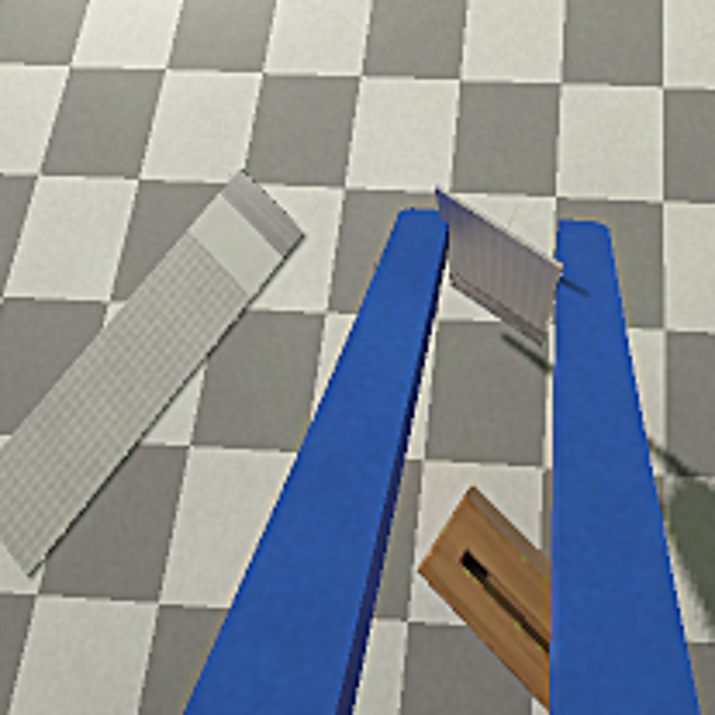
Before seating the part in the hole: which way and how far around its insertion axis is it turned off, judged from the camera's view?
counterclockwise 7.9°
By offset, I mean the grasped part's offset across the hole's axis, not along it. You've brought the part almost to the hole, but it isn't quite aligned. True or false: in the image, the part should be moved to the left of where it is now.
False
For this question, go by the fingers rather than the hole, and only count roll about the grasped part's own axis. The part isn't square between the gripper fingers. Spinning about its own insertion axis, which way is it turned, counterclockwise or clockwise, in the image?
clockwise
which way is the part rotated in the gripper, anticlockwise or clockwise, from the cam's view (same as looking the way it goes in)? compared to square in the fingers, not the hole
clockwise
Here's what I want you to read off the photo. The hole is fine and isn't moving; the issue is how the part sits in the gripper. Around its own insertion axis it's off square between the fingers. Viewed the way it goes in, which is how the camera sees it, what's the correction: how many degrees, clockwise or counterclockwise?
25.7 degrees counterclockwise
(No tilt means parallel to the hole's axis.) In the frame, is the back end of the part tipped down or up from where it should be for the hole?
up
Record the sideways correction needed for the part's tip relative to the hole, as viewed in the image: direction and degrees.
Right, 6.4°
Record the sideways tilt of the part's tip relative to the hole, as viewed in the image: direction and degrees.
Left, 6.4°
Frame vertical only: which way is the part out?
Toward the top
